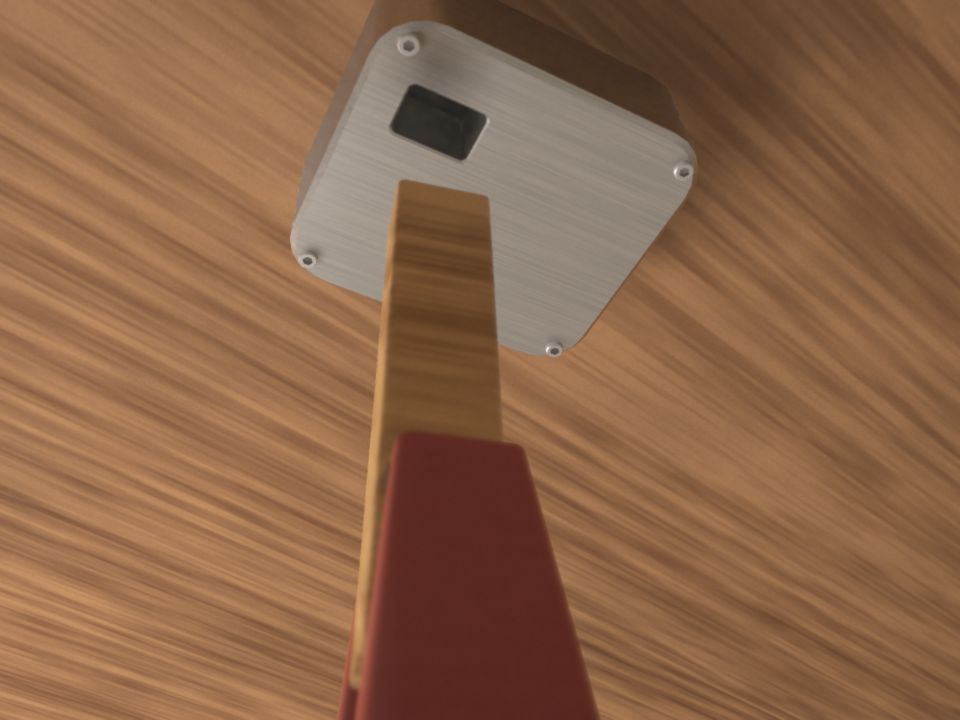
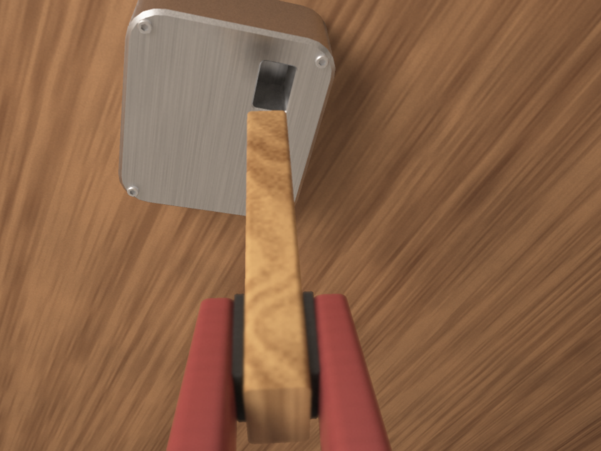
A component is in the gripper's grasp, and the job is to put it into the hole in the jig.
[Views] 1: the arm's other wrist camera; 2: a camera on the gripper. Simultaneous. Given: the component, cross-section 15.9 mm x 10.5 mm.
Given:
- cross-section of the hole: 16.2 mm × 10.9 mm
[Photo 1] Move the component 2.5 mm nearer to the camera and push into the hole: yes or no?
No. Turn the component 13° clockwise, as seen from its rear end. Then make that move, and slide it straight in.
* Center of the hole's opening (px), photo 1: (439, 124)
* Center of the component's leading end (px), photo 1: (438, 213)
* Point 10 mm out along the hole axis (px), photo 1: (439, 150)
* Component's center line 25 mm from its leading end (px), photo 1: (437, 302)
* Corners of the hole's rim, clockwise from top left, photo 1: (412, 83), (489, 118), (464, 163), (388, 131)
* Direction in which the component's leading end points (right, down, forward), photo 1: [-0.02, -0.66, 0.75]
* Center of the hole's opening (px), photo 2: (274, 87)
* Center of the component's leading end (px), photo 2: (267, 136)
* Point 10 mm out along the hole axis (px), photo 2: (274, 104)
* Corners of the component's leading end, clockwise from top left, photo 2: (246, 111), (286, 110), (286, 159), (249, 161)
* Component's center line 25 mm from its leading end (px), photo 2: (269, 190)
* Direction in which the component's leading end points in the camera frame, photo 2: [-0.06, -0.64, 0.76]
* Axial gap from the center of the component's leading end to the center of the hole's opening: 27.1 mm
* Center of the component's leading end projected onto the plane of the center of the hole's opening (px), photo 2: (266, 88)
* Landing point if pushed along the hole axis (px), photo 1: (437, 136)
